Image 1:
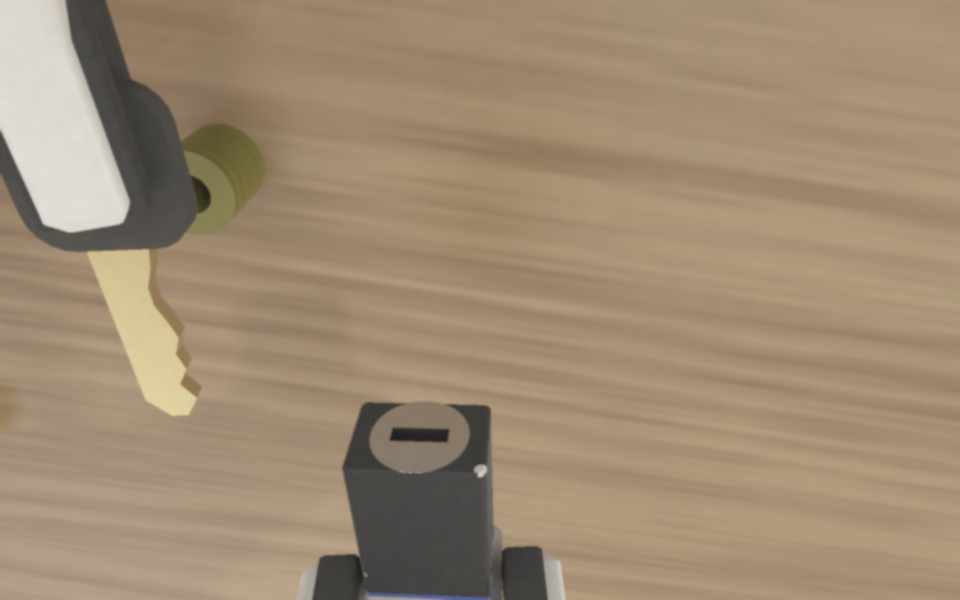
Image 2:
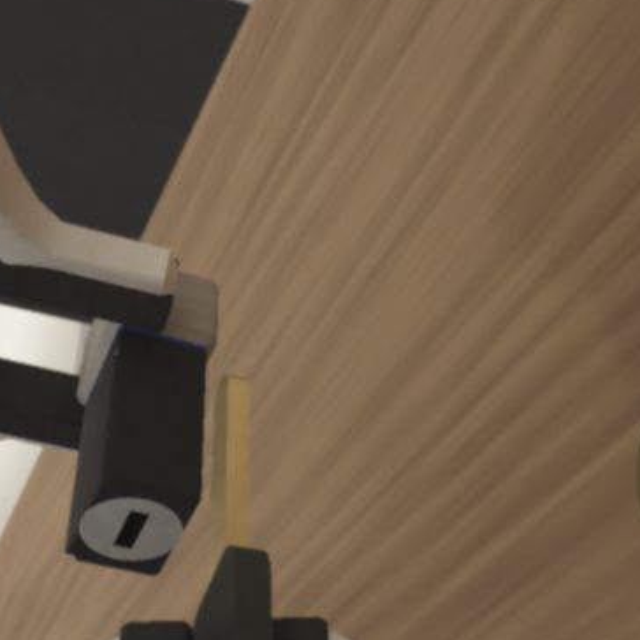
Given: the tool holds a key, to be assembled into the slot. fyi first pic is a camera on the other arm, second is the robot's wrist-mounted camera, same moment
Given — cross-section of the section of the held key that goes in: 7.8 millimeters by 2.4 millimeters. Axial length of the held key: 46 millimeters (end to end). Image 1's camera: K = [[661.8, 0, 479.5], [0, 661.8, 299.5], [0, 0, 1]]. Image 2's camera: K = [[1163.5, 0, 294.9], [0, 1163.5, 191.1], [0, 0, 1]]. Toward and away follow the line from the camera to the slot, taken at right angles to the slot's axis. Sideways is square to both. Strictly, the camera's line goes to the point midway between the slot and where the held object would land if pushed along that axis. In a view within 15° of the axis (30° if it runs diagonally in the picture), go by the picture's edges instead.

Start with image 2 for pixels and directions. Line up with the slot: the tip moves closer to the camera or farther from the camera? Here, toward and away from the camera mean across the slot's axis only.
Farther

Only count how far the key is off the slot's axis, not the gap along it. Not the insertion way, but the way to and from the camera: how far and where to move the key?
32.2 mm farther from the camera

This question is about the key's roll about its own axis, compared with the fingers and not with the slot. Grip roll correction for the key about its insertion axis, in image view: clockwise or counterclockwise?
counterclockwise

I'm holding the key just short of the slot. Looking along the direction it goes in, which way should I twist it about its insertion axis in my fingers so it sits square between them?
Counterclockwise

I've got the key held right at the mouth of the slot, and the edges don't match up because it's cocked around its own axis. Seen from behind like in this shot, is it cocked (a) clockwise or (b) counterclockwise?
b

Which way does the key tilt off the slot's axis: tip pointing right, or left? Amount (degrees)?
0°

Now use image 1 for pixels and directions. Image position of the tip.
(183,409)

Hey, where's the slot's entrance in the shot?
(419,435)

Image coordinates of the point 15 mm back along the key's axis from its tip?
(152,323)

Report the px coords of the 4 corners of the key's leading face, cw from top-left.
(177,403), (194,403), (188,414), (171,415)

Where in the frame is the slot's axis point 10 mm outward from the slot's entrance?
(413,379)

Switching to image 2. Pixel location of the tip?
(229,382)

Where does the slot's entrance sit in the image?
(131,529)

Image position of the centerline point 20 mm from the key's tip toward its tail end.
(227,526)

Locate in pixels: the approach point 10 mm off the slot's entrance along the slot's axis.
(125,596)

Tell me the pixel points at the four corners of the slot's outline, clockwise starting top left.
(130,510), (150,514), (131,548), (112,544)

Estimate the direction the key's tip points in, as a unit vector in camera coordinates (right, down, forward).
[-0.03, -0.62, 0.79]

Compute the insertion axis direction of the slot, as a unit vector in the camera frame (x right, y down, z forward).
[-0.03, -0.62, 0.79]

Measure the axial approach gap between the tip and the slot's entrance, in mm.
2.3

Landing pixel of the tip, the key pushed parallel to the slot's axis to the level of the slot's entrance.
(230,367)

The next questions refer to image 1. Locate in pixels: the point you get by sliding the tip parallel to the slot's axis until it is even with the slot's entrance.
(187,421)

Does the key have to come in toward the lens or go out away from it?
in

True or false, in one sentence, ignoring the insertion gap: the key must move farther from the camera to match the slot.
False, it must not move farther from the camera.

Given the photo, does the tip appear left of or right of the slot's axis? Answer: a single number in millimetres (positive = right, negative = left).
-30.2

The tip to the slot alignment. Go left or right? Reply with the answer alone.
Right

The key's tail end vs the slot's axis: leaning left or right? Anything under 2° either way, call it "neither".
neither
